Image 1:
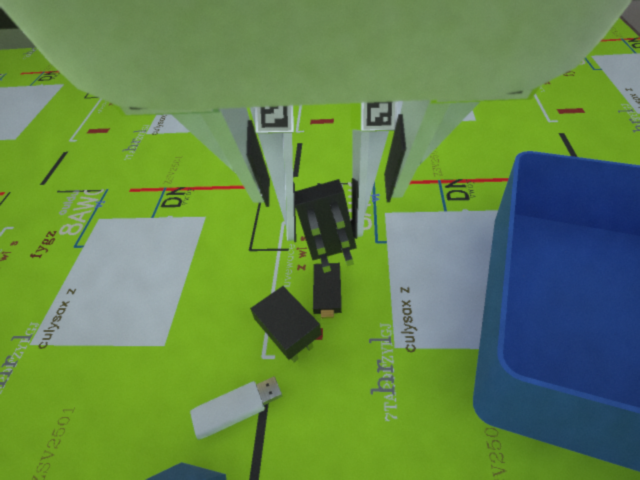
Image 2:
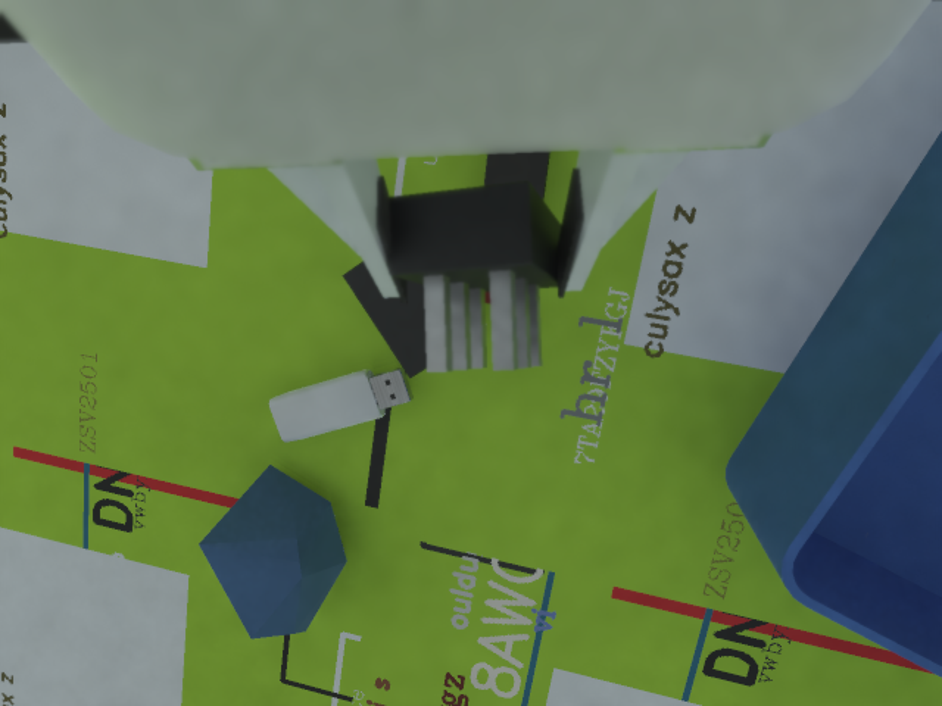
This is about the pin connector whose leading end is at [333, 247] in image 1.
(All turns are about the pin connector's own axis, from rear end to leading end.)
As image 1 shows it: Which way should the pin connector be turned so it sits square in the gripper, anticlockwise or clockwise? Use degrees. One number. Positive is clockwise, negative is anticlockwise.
15
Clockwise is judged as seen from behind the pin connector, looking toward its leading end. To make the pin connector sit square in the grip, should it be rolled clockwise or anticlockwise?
anticlockwise
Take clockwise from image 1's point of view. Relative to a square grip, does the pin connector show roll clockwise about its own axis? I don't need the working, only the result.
no
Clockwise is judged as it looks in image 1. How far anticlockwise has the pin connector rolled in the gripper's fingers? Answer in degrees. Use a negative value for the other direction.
15
